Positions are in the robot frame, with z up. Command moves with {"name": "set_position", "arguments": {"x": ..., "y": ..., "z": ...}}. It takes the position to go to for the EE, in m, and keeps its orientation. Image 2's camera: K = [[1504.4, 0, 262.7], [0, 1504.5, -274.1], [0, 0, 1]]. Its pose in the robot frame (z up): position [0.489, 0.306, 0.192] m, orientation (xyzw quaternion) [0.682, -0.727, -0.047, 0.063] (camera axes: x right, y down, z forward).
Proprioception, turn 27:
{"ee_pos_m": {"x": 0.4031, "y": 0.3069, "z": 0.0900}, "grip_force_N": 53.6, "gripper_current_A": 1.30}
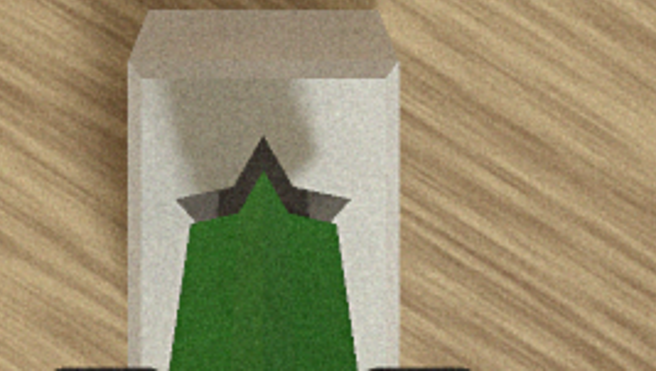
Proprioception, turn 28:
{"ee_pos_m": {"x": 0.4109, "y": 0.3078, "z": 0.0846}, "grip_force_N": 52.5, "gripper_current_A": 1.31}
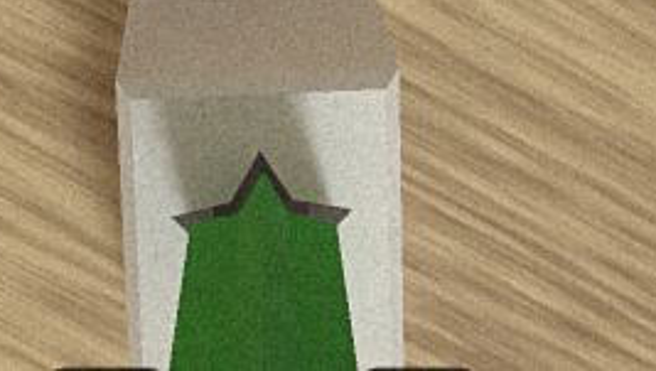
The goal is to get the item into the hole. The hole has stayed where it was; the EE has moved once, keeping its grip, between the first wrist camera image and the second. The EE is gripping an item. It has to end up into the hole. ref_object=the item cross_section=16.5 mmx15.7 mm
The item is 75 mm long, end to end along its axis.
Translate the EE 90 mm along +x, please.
{"name": "set_position", "arguments": {"x": 0.5009, "y": 0.3078, "z": 0.0846}}
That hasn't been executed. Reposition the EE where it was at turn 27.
{"name": "set_position", "arguments": {"x": 0.4031, "y": 0.3069, "z": 0.0900}}
